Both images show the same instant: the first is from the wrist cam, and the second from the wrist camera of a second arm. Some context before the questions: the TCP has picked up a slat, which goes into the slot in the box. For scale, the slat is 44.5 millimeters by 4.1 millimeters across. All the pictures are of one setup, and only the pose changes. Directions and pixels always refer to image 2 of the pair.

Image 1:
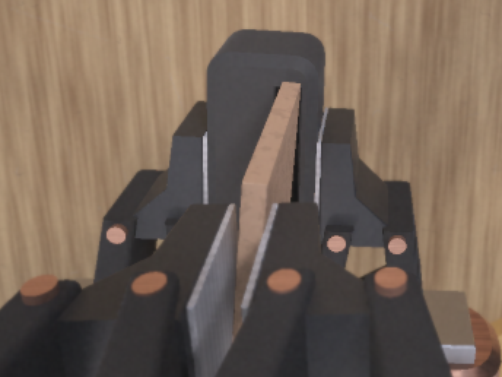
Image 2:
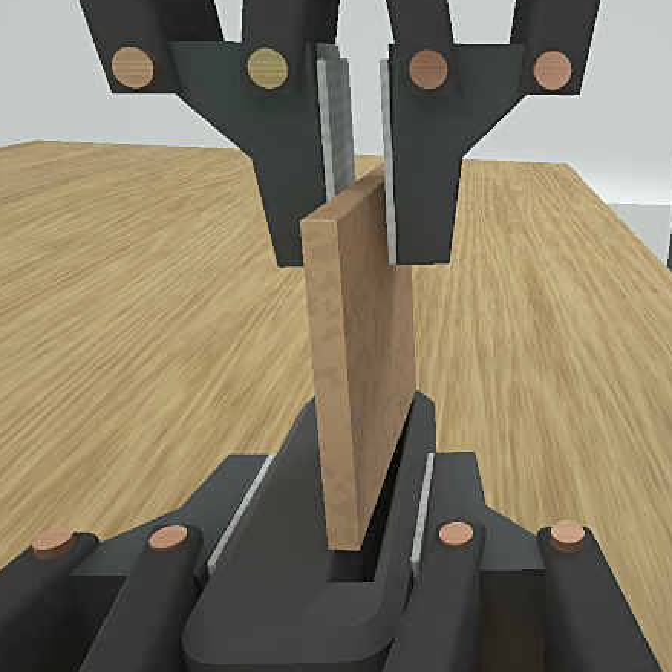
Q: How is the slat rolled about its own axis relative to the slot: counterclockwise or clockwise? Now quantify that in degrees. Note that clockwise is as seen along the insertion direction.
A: clockwise, 3°

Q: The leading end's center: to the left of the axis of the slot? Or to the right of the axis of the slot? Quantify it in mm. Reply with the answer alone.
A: 0 mm

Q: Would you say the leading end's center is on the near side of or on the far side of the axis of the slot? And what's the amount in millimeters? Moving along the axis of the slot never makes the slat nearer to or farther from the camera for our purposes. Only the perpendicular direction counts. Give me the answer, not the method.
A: far side, 3 mm

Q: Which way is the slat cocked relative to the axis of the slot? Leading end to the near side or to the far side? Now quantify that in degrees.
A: 0°

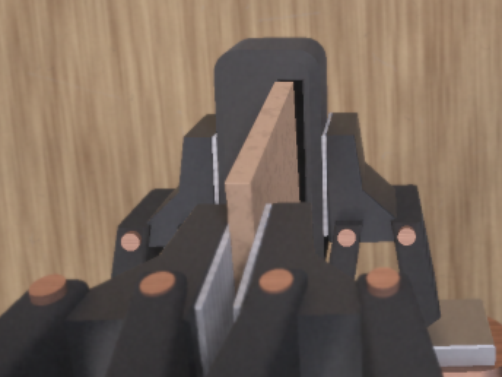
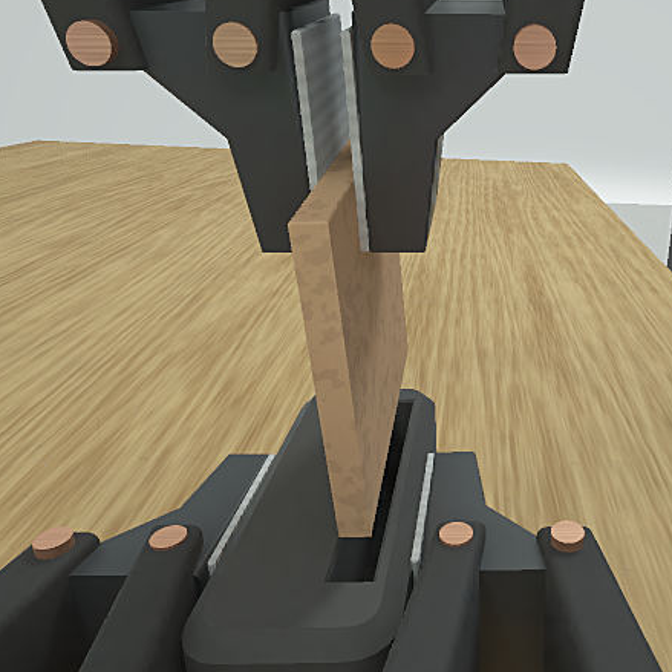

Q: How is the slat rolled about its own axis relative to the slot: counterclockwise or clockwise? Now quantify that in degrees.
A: 0°

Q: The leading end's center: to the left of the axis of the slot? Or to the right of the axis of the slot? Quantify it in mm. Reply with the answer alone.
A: 0 mm

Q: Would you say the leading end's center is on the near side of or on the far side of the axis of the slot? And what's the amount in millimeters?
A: far side, 3 mm

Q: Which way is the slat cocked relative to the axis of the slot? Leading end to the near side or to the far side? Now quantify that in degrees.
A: far side, 8°

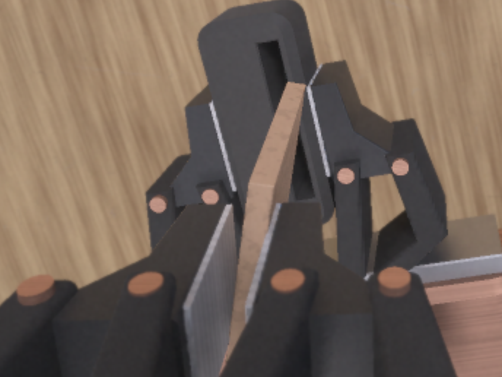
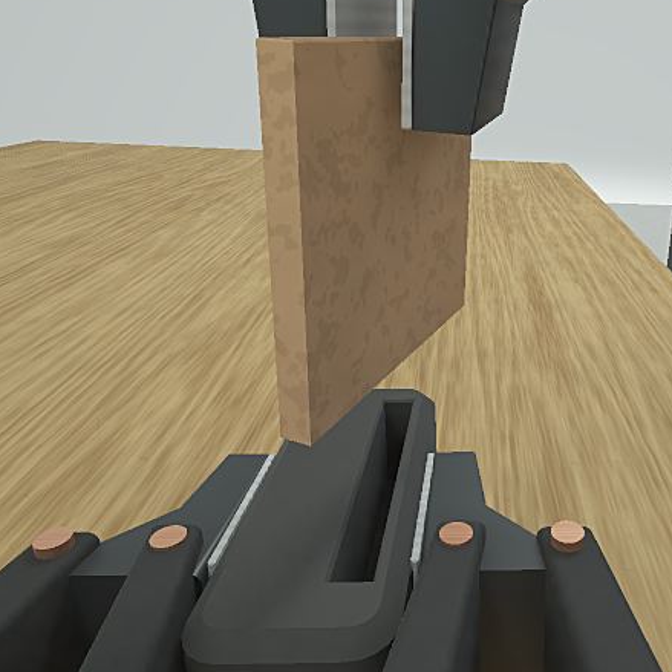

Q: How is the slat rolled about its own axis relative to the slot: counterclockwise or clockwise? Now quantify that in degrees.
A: clockwise, 21°

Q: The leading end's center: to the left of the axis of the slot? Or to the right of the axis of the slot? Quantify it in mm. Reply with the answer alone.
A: right, 2 mm

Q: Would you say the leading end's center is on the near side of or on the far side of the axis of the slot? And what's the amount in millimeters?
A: near side, 4 mm

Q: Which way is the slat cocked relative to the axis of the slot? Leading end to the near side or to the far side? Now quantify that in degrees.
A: far side, 4°

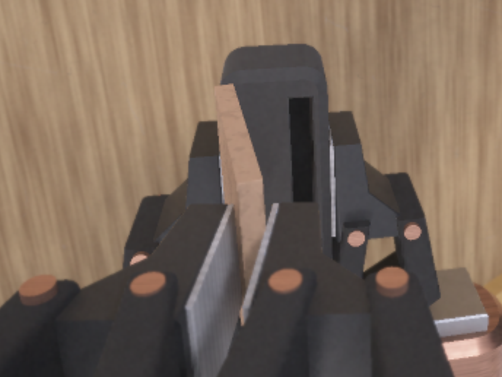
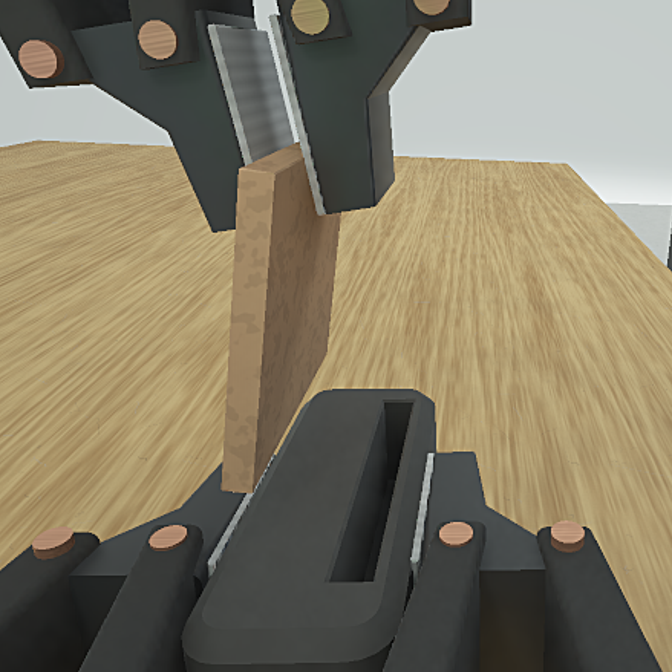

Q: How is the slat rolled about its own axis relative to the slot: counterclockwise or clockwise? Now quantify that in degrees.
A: 0°

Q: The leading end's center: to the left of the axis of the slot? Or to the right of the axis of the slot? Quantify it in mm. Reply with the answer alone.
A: left, 14 mm

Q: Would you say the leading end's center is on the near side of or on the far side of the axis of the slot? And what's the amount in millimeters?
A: far side, 12 mm

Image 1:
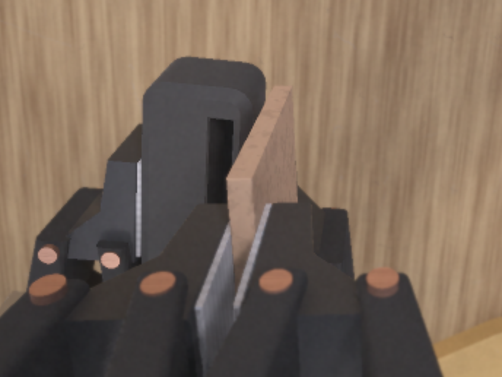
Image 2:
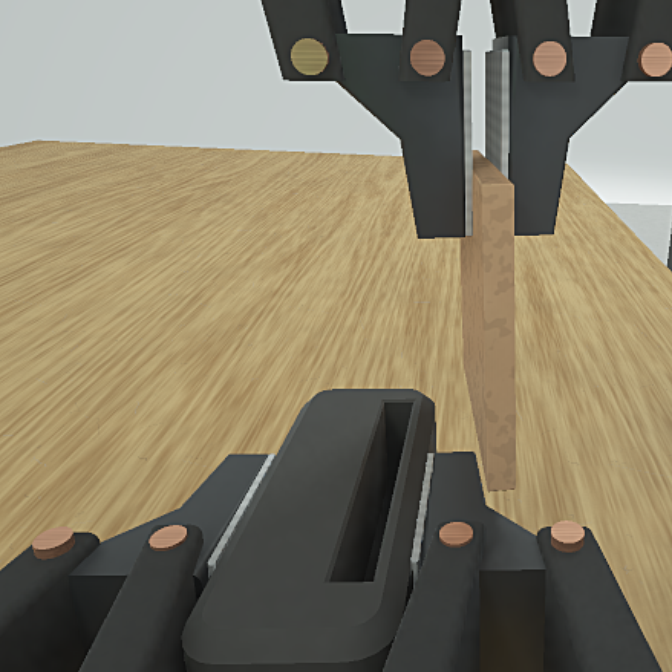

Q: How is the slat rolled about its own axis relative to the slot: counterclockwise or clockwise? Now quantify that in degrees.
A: counterclockwise, 7°

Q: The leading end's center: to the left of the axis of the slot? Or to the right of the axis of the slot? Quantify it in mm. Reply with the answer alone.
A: right, 18 mm

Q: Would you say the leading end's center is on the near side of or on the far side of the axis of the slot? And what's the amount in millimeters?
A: far side, 10 mm

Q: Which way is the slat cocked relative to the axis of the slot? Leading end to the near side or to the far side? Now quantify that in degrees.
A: near side, 2°

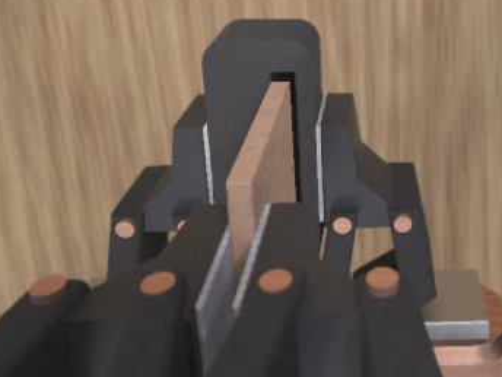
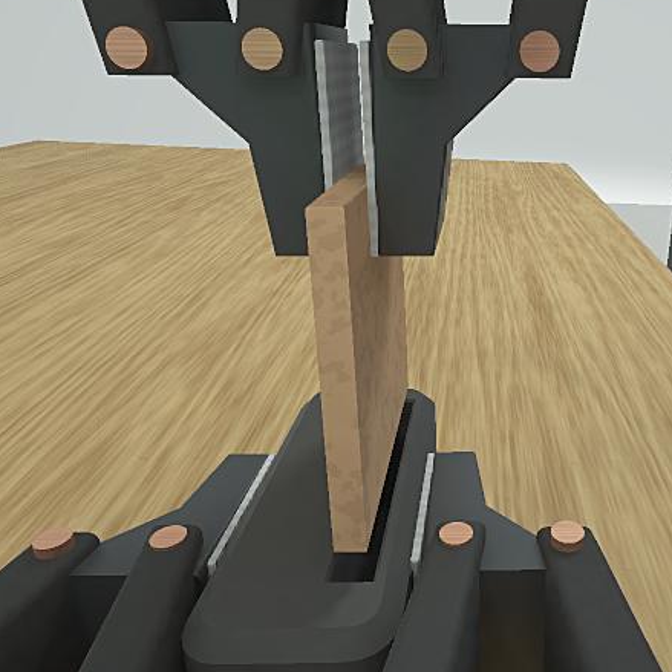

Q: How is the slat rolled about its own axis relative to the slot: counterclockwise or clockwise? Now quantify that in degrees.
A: 0°

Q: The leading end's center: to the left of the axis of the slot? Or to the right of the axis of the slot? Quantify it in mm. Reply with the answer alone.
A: 0 mm

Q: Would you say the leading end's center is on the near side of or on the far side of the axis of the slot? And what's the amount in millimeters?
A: 0 mm

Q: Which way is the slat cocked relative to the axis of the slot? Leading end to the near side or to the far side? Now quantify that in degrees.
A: 0°
